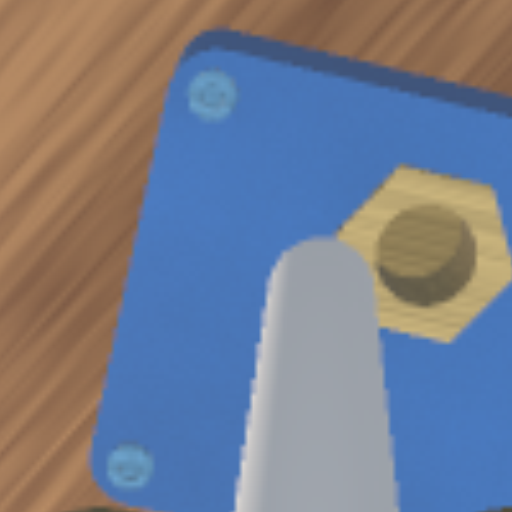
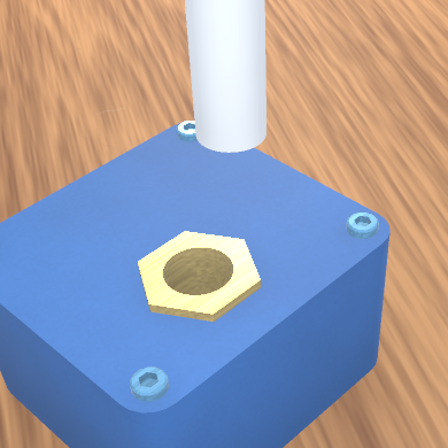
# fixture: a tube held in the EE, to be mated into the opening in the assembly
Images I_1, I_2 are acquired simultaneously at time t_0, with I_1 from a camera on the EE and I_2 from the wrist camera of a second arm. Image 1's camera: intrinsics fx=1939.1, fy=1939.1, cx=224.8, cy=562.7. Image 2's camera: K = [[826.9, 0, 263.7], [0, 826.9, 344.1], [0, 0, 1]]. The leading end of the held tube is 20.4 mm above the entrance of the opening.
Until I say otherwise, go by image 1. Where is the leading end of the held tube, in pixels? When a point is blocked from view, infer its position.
(321, 290)

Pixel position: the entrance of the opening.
(426, 256)

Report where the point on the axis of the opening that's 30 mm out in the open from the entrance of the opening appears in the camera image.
(450, 305)

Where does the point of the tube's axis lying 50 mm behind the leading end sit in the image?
(318, 399)

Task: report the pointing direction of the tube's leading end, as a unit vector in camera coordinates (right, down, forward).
[0.05, -0.33, 0.94]

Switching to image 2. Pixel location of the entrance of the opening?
(198, 270)

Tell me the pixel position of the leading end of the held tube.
(231, 133)

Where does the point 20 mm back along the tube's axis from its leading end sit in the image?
(225, 17)

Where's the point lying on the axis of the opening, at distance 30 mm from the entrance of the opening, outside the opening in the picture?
(179, 123)

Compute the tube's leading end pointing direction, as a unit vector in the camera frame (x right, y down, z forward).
[0.01, 0.70, 0.71]

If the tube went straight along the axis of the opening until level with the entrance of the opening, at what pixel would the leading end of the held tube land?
(238, 226)

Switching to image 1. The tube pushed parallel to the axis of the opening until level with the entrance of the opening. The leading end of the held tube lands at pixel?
(315, 257)

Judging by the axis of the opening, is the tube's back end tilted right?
No

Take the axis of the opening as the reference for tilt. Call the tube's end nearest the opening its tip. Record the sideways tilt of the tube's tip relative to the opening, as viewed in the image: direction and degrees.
Right, 2°

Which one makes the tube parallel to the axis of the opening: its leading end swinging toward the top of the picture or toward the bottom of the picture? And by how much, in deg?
0°

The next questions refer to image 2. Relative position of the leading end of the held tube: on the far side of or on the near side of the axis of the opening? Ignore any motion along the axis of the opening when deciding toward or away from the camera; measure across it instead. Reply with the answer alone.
Far side

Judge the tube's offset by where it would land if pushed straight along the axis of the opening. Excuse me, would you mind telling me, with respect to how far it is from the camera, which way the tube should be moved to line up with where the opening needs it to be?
Nearer the camera
